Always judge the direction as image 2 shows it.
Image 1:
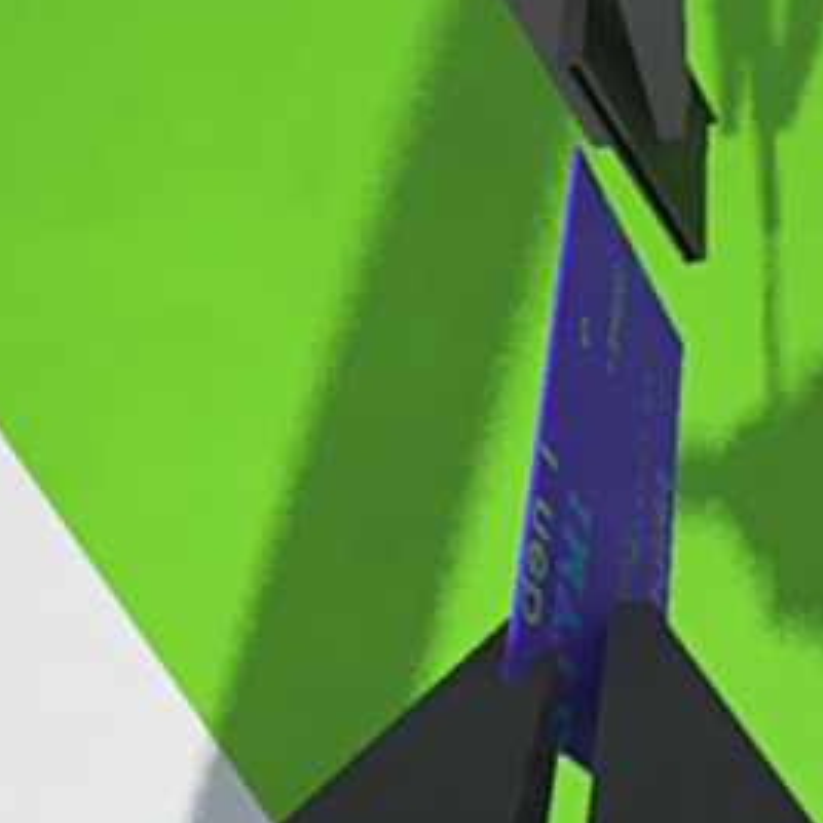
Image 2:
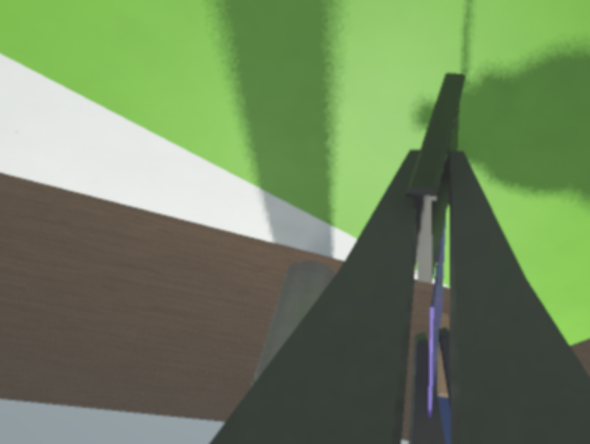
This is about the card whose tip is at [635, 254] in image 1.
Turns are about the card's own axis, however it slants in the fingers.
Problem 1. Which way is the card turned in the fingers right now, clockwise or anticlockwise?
clockwise
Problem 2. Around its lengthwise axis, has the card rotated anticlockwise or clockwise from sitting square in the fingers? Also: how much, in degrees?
clockwise, 19°
